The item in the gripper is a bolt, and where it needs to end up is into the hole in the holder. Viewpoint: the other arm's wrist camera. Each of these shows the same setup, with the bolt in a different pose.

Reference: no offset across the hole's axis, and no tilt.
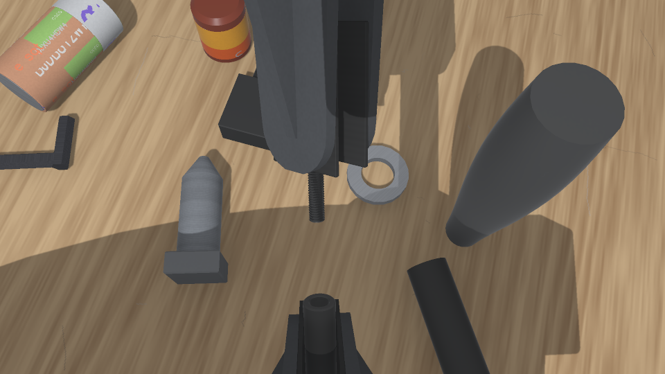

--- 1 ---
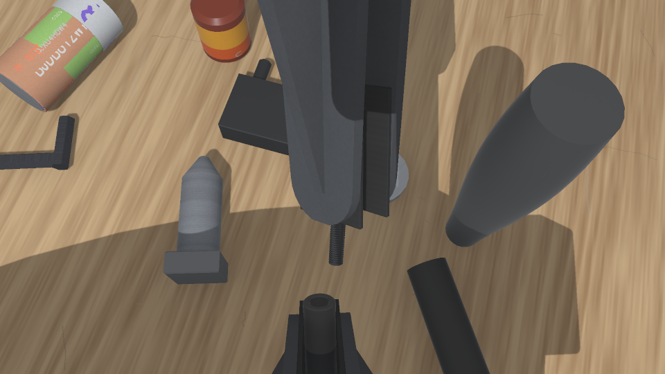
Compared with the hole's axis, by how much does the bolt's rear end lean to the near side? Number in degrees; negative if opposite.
0
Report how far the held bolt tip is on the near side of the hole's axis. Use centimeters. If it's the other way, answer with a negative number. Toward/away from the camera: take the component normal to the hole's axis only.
-0.6
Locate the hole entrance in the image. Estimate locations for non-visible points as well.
(319, 301)
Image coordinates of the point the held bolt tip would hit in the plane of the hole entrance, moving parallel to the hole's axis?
(336, 289)

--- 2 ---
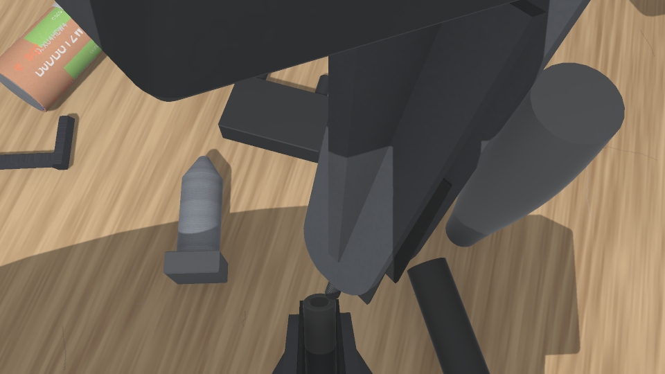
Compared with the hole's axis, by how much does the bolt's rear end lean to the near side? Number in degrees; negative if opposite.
26
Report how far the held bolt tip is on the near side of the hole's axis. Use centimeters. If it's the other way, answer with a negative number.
0.4
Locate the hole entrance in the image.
(319, 301)
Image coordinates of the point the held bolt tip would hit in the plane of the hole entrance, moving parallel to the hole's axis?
(332, 308)

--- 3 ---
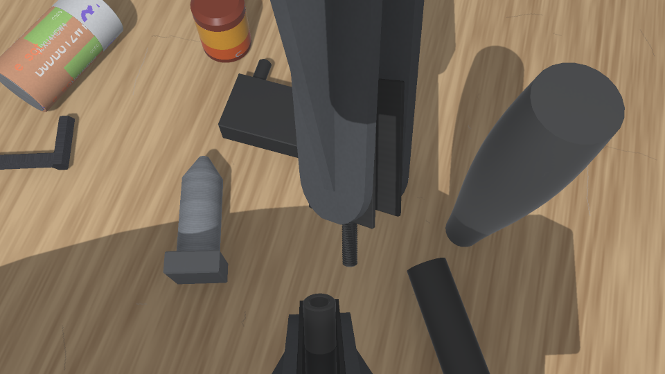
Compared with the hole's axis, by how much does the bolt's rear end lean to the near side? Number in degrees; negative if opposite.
0
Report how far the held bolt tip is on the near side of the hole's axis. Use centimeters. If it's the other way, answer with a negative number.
-0.1
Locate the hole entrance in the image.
(319, 301)
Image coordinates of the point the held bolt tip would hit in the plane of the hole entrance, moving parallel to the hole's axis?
(350, 298)

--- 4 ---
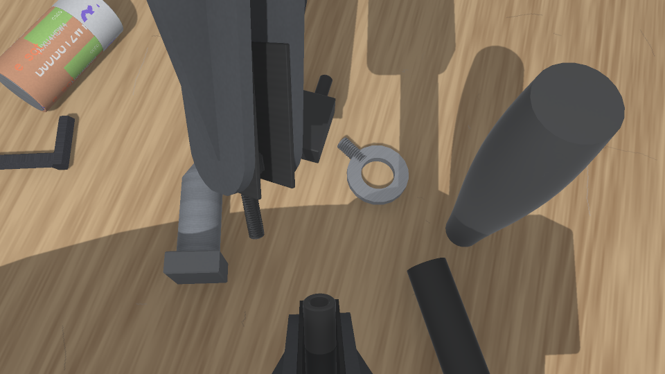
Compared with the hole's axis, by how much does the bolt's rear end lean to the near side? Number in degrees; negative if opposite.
6
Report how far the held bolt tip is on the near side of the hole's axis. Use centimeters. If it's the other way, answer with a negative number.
-0.2
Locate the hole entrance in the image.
(319, 301)
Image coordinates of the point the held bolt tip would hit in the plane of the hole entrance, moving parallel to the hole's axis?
(261, 301)

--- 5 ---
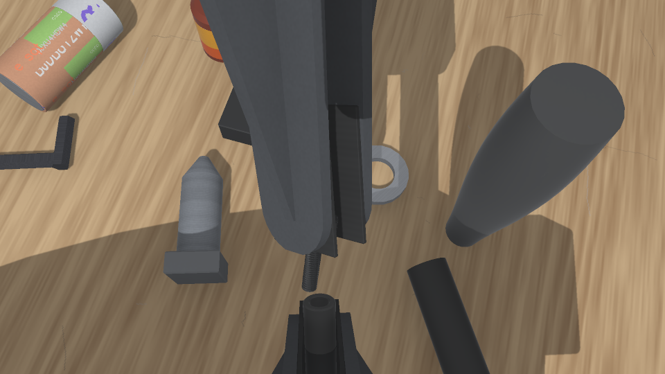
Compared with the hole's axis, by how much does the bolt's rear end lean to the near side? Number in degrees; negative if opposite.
7
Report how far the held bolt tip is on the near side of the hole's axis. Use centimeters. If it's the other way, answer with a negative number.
0.2
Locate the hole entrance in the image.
(319, 301)
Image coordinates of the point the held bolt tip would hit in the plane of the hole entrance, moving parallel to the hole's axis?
(309, 305)

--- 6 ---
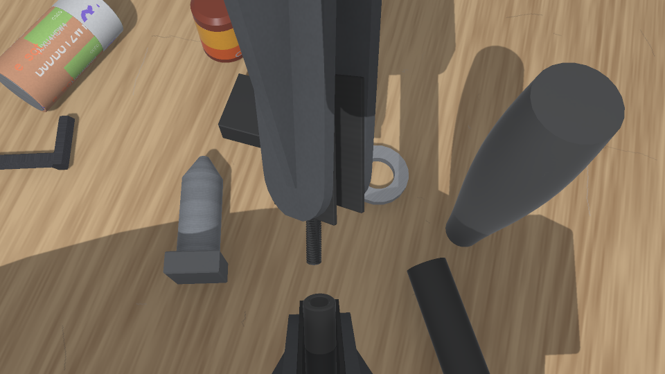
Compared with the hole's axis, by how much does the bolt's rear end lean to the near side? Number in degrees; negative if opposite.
-3
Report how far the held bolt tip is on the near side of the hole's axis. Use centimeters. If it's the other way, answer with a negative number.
0.0
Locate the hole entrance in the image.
(319, 301)
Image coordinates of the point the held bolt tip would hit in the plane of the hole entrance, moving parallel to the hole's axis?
(315, 300)

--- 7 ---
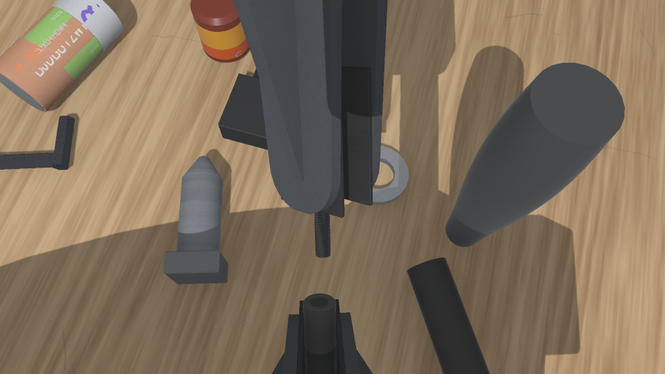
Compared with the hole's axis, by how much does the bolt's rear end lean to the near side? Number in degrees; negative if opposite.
0
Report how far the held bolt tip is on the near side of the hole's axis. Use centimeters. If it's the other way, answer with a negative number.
-0.1
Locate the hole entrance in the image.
(319, 301)
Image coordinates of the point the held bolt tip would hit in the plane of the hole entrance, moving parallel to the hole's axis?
(324, 299)
